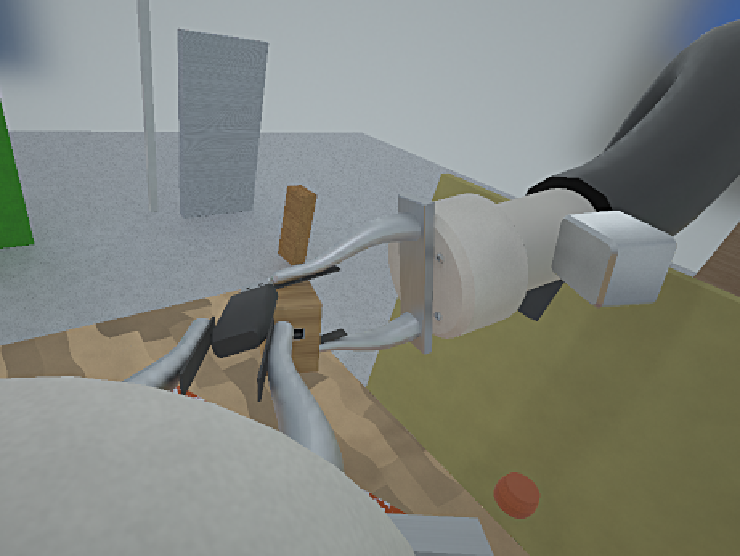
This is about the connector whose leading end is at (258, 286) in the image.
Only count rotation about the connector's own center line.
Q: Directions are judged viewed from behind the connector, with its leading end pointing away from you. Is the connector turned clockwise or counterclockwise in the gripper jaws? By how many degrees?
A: counterclockwise, 21°
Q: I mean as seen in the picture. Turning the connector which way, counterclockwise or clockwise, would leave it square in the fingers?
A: clockwise
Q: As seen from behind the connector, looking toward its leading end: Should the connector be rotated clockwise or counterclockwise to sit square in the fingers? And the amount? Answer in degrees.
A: clockwise, 21°
